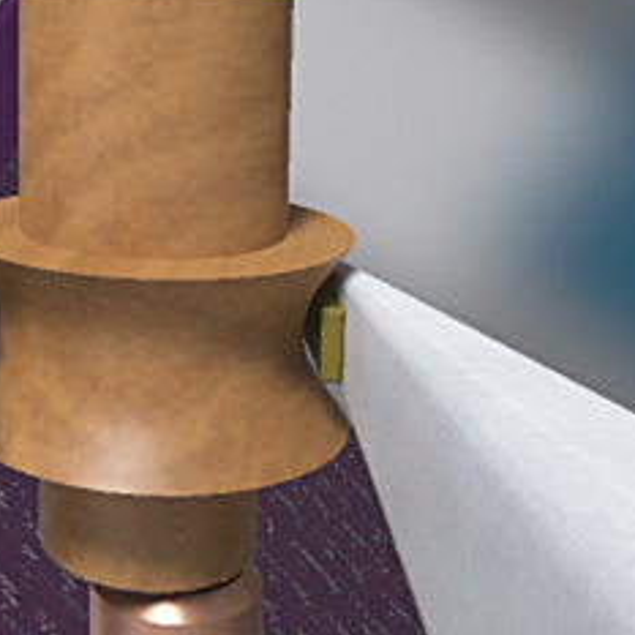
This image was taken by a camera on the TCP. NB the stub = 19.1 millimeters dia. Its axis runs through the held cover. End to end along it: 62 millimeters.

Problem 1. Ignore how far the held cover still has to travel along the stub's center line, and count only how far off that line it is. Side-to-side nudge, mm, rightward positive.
3.2 mm
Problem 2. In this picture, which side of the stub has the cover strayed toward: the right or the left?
It has strayed toward the left.
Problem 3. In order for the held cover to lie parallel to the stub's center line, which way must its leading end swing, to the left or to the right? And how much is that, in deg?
1° right
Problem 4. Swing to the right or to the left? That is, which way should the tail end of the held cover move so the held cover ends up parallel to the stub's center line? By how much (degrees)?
1° left
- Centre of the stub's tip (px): (175, 559)
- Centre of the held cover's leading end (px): (147, 537)
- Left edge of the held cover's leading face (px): (39, 531)
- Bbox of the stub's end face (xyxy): [107, 528, 244, 595]
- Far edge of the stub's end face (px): (174, 528)
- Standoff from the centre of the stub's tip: 1.8 mm
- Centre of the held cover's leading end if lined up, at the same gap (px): (175, 544)
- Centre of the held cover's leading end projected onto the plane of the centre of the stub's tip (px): (147, 553)
